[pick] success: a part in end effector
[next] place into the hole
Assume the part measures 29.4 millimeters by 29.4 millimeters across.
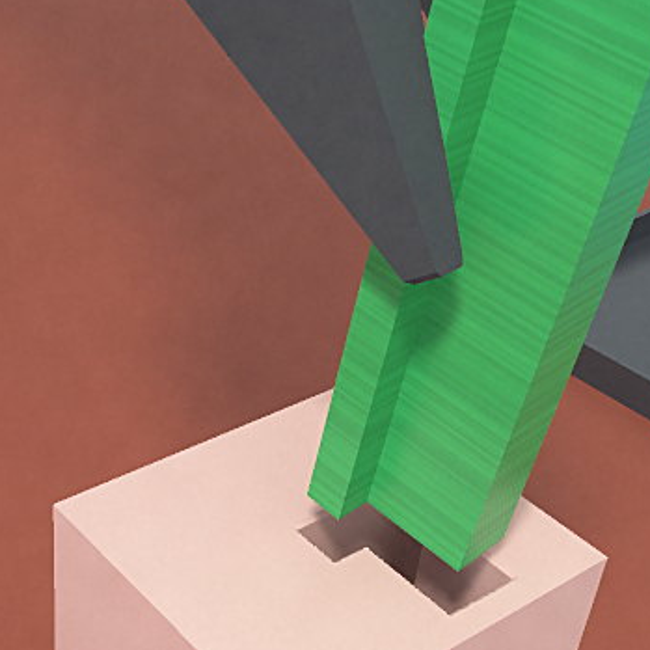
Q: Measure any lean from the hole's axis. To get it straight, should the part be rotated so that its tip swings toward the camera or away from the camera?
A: Toward the camera

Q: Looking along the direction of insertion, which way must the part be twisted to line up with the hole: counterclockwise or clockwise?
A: clockwise

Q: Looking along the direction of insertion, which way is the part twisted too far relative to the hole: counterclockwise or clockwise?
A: counterclockwise

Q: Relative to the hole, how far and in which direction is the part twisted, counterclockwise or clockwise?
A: It's twisted 7° counterclockwise.

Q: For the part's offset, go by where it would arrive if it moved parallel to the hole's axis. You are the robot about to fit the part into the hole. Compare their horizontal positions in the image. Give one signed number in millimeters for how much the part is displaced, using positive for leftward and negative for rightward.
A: +1 mm

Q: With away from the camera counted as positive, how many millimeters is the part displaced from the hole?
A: 1 mm

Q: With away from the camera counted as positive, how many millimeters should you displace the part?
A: -1 mm

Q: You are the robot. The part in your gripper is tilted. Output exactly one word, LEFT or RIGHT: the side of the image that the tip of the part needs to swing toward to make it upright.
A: RIGHT

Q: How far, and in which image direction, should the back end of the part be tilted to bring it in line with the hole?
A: 5° to the left
